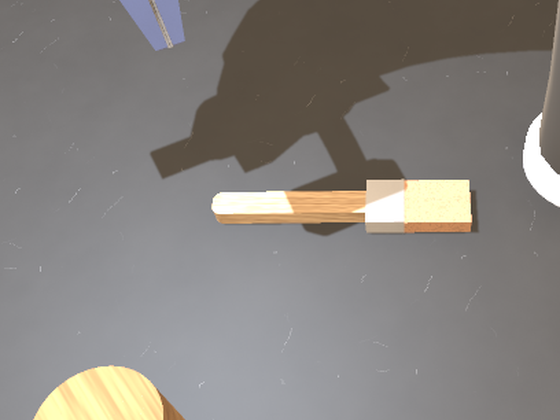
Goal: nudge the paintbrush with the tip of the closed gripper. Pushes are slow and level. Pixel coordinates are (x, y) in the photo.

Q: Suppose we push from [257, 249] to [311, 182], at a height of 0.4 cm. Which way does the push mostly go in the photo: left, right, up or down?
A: up

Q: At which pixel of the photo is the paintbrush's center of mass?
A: [360, 206]

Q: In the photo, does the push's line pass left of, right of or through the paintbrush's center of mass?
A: Left of it

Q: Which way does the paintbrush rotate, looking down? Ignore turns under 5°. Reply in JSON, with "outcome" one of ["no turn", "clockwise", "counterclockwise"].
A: {"outcome": "clockwise"}
